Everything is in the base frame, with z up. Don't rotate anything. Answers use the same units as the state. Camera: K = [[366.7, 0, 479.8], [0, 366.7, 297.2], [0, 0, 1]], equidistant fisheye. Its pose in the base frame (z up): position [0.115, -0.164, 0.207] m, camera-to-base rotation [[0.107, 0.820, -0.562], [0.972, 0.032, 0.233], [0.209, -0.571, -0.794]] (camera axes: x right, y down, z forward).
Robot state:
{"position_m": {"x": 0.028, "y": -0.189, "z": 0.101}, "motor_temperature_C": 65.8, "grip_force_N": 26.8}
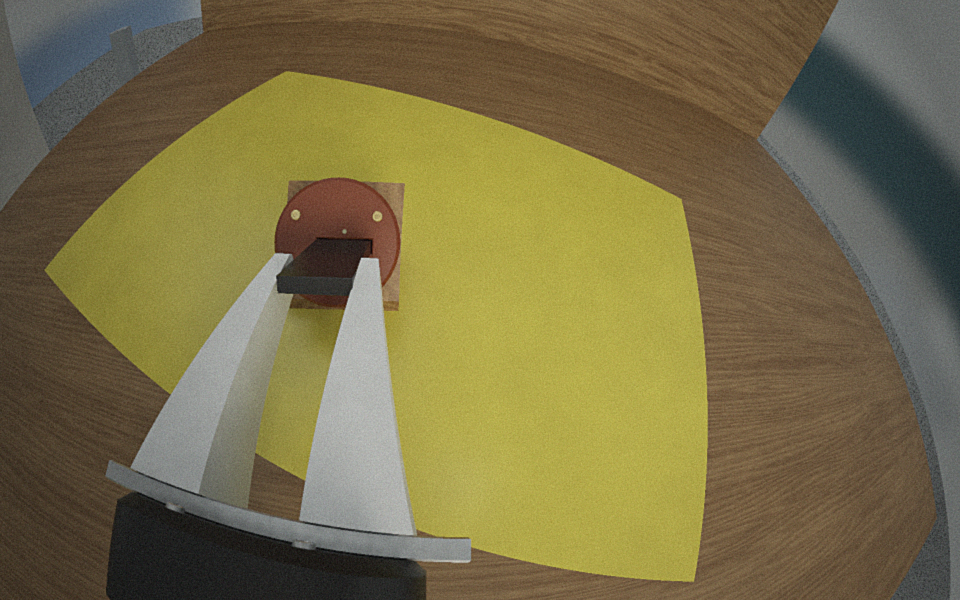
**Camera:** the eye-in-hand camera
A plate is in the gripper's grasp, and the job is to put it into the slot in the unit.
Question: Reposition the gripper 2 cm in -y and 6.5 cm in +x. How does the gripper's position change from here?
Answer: {"x": 0.065, "y": -0.020, "z": 0.000}
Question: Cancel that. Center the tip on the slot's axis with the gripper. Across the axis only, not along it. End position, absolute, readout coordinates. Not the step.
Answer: {"x": 0.028, "y": -0.189, "z": 0.101}
